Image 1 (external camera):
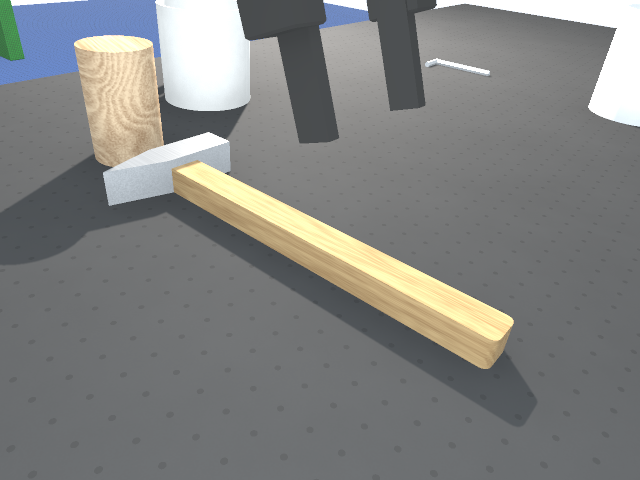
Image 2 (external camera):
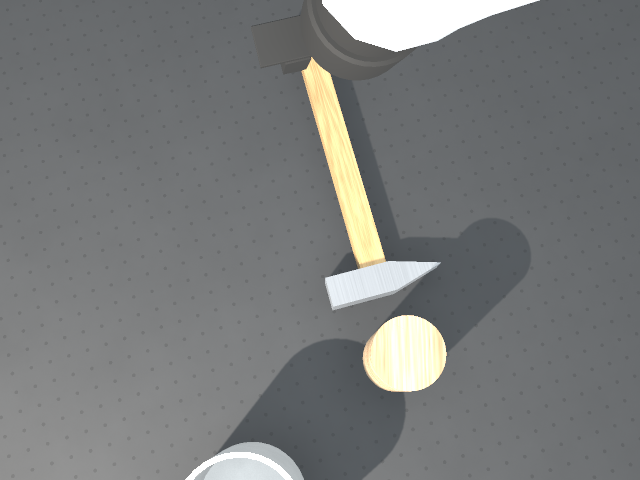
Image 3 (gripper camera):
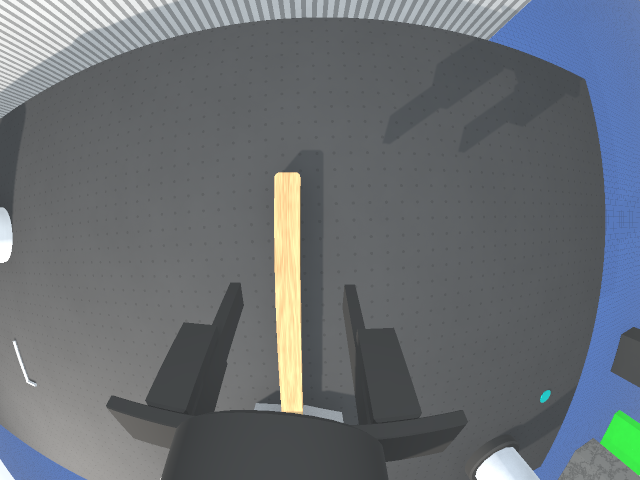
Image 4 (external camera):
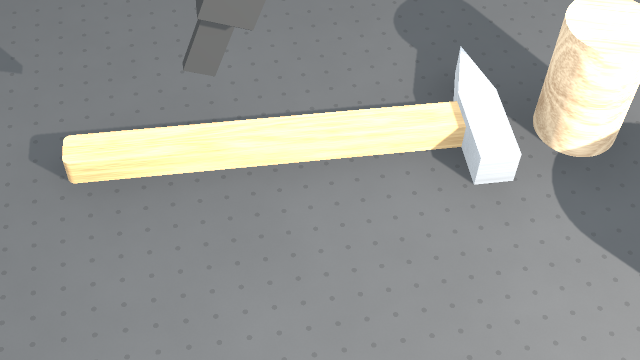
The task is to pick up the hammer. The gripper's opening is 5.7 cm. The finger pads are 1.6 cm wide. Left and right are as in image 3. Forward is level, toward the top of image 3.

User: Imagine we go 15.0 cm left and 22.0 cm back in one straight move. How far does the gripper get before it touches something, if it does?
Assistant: All the way
